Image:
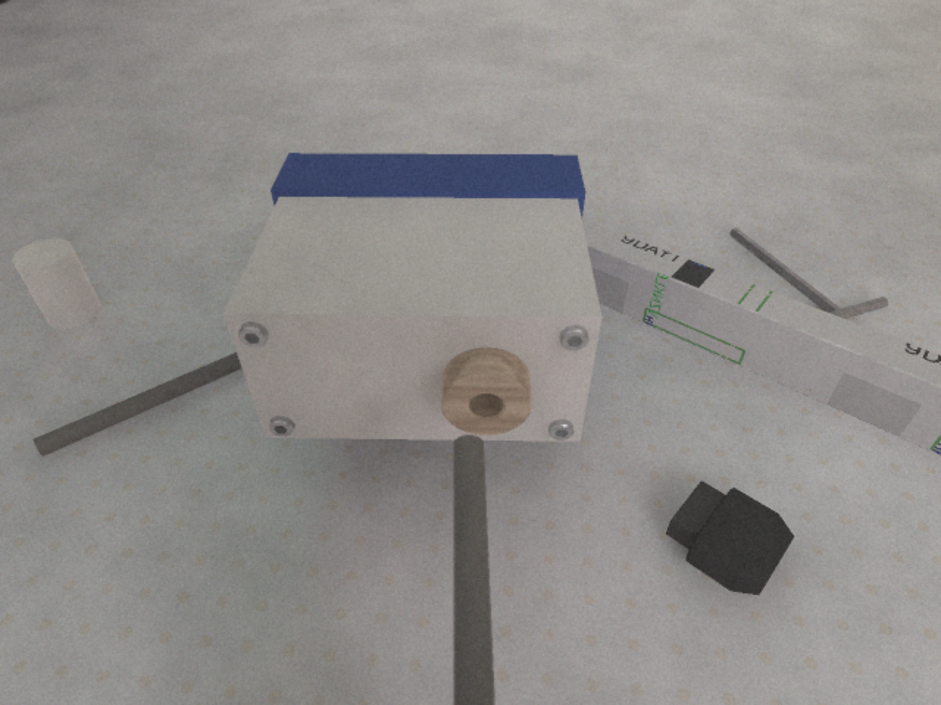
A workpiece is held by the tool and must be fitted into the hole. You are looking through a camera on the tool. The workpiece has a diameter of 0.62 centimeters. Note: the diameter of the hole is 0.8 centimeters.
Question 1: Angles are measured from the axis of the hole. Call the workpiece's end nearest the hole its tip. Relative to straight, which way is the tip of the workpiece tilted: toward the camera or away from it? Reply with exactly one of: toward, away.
toward

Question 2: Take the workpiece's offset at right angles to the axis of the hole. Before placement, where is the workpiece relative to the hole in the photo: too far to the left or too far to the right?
It's too far to the left.

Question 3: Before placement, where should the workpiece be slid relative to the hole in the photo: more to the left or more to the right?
It should be slid more to the right.

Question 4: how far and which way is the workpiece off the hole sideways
4 mm left

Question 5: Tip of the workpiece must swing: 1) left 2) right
2

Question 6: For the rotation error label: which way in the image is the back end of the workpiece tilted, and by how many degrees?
Right, 2°

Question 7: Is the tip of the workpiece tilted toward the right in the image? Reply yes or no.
no

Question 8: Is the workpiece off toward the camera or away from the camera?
toward the camera

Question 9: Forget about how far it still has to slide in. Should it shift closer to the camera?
No
